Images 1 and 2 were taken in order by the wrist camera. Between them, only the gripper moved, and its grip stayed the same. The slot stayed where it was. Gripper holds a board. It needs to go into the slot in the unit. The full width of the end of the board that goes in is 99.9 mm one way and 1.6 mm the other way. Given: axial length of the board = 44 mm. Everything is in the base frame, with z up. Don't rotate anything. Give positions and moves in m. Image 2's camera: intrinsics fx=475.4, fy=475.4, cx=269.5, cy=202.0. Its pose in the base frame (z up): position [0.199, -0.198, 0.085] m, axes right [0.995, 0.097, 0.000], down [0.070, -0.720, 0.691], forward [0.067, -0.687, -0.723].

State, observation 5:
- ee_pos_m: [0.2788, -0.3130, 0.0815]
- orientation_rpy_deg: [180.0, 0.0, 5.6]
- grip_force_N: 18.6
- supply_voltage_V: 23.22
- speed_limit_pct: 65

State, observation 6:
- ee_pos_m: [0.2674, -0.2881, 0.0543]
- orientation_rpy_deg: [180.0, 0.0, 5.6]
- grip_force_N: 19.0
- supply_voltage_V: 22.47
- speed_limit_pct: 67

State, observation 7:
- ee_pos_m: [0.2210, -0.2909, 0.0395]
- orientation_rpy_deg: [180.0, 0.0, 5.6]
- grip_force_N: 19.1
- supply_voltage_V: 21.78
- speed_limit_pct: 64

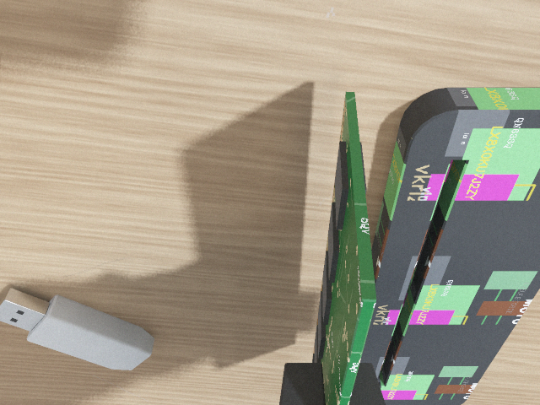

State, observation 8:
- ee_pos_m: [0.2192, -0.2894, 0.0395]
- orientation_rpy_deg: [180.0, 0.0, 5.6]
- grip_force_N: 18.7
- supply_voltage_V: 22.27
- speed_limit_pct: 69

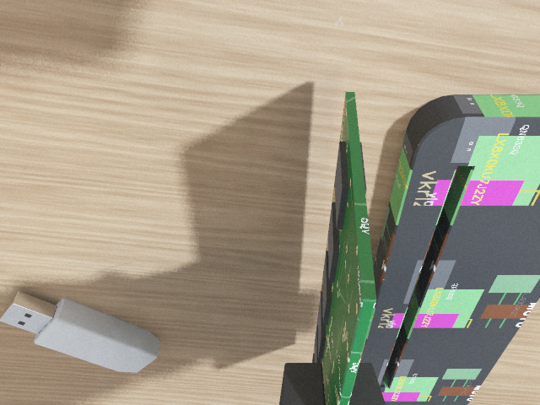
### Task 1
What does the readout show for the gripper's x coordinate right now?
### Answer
0.2192 m
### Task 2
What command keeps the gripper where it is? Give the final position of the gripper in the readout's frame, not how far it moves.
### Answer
[0.2192, -0.2894, 0.0395]
